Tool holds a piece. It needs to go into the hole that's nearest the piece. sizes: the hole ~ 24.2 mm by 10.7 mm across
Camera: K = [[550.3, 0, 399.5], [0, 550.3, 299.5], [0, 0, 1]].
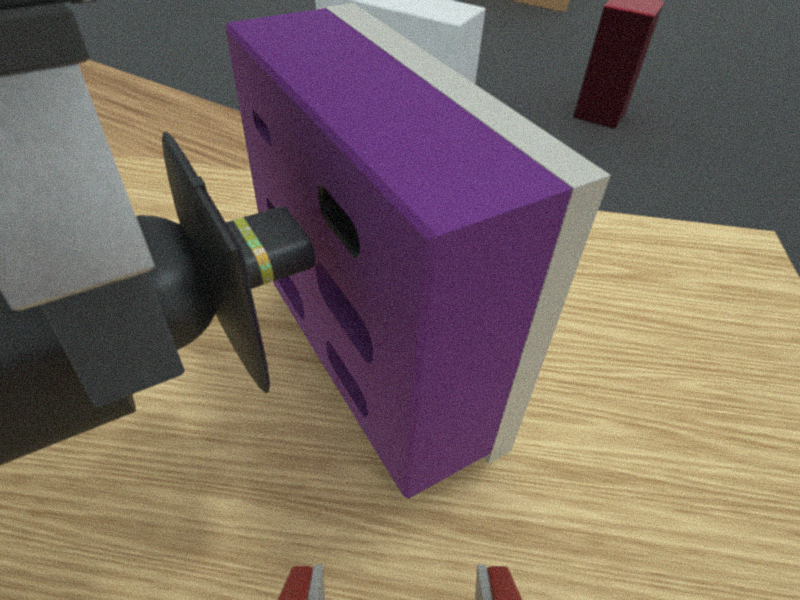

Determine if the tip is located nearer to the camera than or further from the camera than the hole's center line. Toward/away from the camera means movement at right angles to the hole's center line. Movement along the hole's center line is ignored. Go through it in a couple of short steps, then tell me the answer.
Tip at [298, 235], hole at [338, 221]
Gap along the axis ≈ 9.1 mm
Pushed straight in, it lands at [328, 226]
Its miss has a component of 11.1 px further from the camera
Scale that way ≈ 1.12 px/mm
Offset = 11.1 / 1.12 = 9.9 mm
Answer: further

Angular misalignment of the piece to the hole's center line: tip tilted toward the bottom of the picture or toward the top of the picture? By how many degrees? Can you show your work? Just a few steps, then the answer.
Tip at [298, 235]
50 mm back along its center line: [113, 294]
If it were straight, that would be at [113, 294]
The difference has a component of 0.0 px toward the top of the picture
At about 4.06 px/mm, that's 0.0 / 4.06 = 0.0 mm
Its tail end leans asin(0.0 / 50) = 0° that way
Answer: 0°

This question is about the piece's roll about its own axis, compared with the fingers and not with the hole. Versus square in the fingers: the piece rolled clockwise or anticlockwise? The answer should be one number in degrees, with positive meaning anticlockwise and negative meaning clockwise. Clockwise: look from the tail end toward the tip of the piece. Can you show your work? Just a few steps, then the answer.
Across its tip, its midline runs from [297, 221] to [300, 249]
Square in the fingers, that would run from [295, 220] to [302, 250]
So it's rolled about 12° clockwise
Answer: -12

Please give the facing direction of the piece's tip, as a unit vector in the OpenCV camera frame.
[0.86, -0.34, 0.38]

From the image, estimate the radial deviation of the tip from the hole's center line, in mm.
9.9 mm
